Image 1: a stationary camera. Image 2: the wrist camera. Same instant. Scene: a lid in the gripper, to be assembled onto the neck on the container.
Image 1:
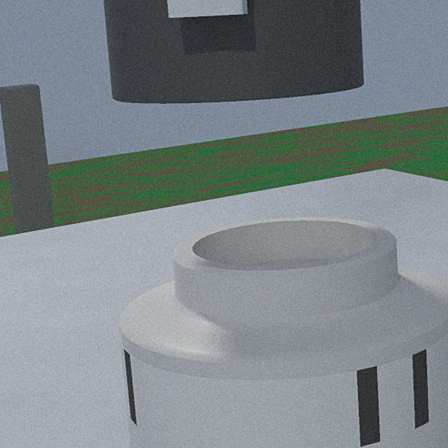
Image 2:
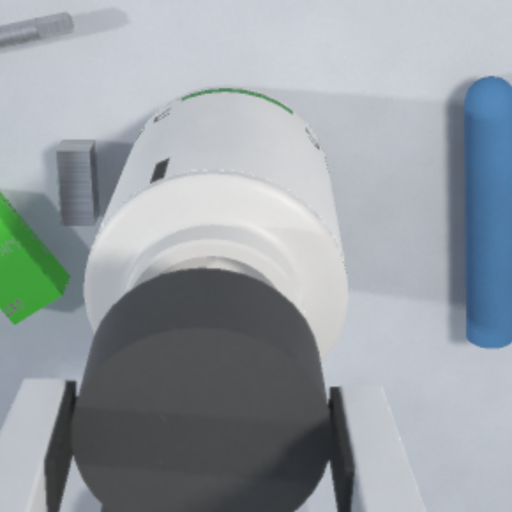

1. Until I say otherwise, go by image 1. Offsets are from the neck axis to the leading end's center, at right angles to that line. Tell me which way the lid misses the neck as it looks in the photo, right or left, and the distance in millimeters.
Left, 6.9 millimeters

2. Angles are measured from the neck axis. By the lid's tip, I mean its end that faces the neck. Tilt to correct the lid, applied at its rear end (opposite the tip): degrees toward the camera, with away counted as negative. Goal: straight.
2.2°
